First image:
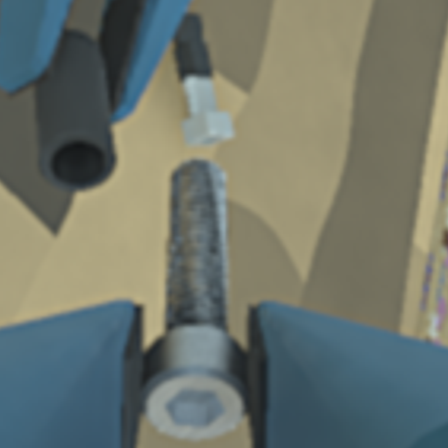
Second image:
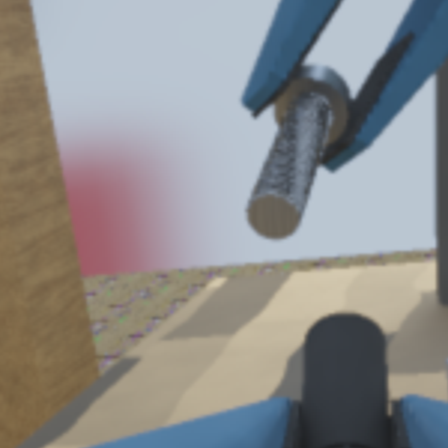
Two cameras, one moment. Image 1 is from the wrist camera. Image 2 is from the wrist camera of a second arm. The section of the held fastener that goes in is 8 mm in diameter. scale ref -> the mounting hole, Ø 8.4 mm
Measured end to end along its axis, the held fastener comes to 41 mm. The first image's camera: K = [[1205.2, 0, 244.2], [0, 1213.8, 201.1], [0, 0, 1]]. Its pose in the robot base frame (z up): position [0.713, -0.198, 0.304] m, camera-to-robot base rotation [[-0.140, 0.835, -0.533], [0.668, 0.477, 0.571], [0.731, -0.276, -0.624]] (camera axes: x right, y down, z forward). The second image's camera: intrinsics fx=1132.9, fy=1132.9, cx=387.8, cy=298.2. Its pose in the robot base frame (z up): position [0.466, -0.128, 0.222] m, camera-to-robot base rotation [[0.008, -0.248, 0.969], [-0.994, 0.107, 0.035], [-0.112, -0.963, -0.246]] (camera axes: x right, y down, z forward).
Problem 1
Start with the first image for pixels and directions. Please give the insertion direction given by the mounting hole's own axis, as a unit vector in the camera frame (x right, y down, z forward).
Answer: [-0.17, -0.65, 0.74]
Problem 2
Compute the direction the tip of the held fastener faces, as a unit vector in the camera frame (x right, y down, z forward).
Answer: [-0.02, -0.64, 0.77]
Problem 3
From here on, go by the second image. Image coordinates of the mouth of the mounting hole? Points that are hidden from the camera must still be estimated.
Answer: (344, 341)
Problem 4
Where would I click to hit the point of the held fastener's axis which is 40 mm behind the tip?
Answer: (315, 99)
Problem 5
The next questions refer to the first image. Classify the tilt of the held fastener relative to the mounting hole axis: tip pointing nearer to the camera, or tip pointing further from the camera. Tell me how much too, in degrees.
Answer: Further, 2 deg
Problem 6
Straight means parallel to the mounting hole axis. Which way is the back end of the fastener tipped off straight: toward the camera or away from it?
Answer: The back end is tipped toward the camera.
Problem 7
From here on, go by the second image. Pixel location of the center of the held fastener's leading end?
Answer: (272, 217)
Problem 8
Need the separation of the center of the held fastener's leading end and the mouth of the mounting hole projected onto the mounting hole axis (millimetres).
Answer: 11.1 mm
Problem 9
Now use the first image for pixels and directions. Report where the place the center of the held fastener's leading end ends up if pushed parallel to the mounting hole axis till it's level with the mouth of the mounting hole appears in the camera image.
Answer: (187, 130)
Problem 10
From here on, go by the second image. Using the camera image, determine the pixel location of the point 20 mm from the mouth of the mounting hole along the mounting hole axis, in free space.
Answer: (343, 256)
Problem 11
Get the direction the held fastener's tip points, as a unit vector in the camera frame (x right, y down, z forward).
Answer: [-0.09, 0.56, -0.83]
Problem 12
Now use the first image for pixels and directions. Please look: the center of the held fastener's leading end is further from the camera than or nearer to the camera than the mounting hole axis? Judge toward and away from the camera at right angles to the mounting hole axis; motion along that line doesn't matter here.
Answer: Nearer
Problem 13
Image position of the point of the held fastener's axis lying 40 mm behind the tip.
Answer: (194, 399)
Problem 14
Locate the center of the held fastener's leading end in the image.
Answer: (197, 179)
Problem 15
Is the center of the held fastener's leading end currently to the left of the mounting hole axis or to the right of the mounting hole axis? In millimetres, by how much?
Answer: Right, 16.4 mm
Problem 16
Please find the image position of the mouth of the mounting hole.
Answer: (78, 163)
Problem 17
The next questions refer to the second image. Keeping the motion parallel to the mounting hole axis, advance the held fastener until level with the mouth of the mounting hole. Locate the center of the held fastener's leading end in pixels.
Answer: (269, 265)
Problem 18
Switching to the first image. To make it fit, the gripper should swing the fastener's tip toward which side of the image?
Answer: Left
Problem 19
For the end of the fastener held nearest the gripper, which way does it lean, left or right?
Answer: left
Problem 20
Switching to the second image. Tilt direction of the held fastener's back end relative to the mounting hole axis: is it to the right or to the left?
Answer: Right
